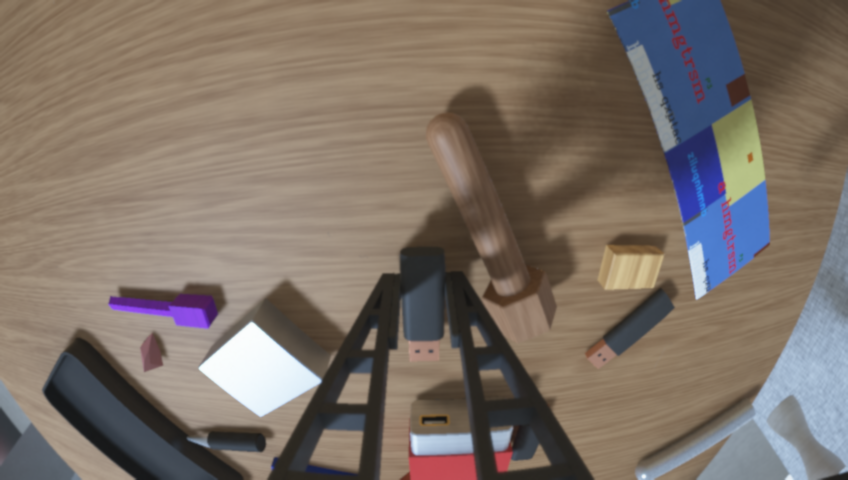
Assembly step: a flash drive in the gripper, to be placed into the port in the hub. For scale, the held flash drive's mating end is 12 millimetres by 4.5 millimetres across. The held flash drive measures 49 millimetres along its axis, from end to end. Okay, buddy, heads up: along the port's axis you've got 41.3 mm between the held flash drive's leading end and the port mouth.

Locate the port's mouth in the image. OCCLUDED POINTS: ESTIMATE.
(434, 420)
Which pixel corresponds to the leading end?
(424, 357)
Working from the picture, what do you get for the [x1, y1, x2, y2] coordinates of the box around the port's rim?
[421, 415, 447, 424]
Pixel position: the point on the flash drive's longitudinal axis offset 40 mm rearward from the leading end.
(422, 274)
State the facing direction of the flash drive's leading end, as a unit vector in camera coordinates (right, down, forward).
[0.02, 0.91, 0.42]
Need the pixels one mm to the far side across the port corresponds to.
1.6
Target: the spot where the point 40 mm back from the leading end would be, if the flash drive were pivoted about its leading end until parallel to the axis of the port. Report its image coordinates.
(422, 274)
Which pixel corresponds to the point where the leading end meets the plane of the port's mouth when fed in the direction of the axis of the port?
(426, 418)
